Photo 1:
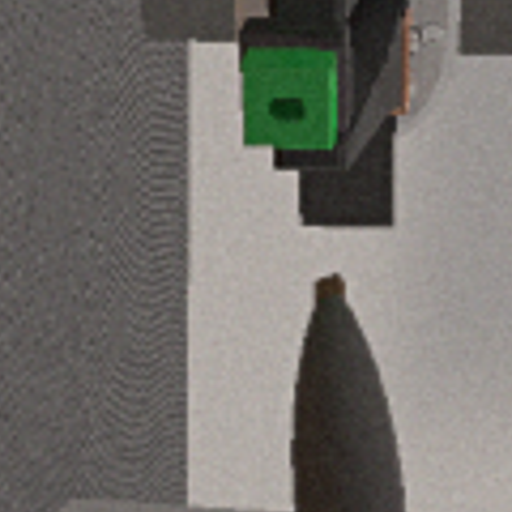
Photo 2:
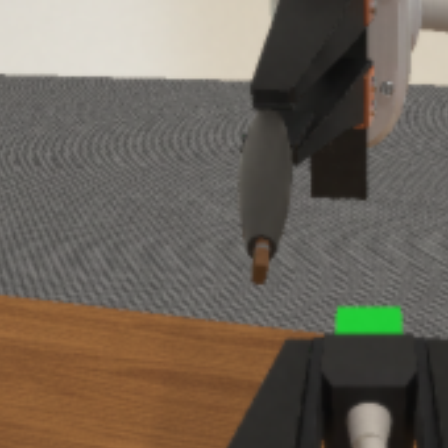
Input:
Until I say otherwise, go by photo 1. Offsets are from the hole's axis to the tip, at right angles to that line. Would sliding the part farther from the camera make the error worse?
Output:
Yes

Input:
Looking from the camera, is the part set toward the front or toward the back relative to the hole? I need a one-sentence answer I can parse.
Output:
It is set toward the back.

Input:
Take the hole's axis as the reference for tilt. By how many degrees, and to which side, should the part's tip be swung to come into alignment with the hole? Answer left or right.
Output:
7 degrees, right

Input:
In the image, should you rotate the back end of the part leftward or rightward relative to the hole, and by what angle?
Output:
Leftward, 7°

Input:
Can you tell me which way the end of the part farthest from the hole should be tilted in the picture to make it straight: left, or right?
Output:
Left

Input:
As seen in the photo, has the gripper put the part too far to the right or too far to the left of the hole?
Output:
It has put it too far to the right.

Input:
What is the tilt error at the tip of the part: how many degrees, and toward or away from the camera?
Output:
3° toward the camera

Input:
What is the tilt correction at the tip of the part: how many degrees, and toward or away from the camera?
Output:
3° away from the camera

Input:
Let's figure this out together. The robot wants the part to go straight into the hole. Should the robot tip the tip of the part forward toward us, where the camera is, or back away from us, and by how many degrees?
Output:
Back away from us, 3 degrees.
